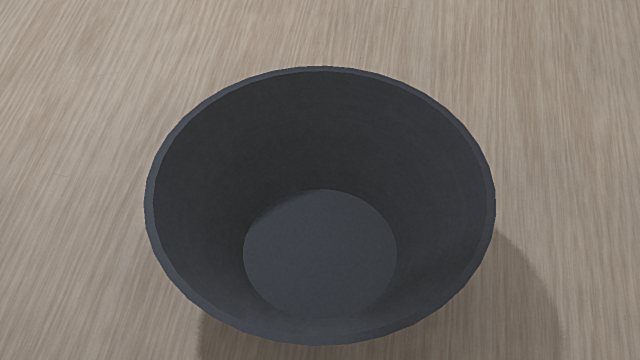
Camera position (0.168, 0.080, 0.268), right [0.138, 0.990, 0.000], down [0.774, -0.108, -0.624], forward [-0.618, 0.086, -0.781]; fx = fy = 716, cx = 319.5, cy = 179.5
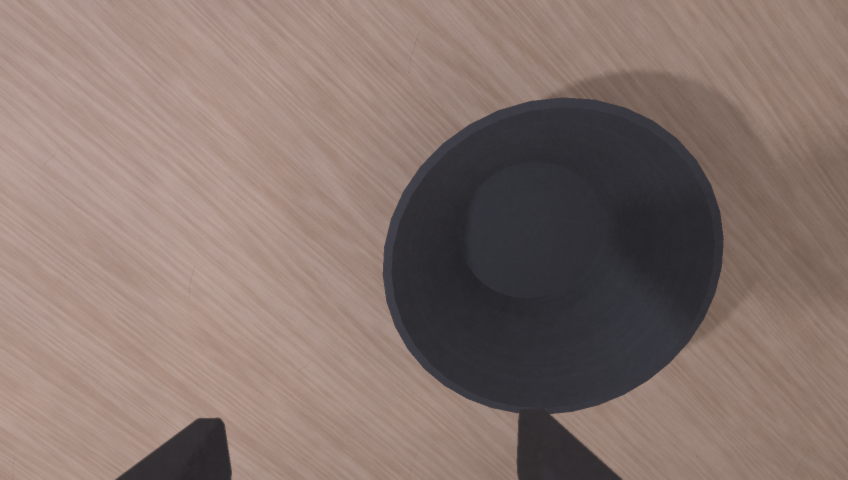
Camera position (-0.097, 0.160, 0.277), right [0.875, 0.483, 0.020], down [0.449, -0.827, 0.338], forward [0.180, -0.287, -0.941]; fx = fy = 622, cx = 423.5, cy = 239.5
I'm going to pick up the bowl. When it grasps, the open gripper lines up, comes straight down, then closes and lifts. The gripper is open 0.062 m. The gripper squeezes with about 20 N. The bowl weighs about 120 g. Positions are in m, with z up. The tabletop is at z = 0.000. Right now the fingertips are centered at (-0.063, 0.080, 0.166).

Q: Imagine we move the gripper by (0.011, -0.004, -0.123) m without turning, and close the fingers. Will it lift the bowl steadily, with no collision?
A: No

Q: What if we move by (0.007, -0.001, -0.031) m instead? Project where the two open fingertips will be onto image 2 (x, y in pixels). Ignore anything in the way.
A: (282, 384) and (518, 377)

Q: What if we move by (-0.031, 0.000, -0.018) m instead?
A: (127, 346) and (394, 339)

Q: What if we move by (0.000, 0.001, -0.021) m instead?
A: (253, 389) and (504, 382)
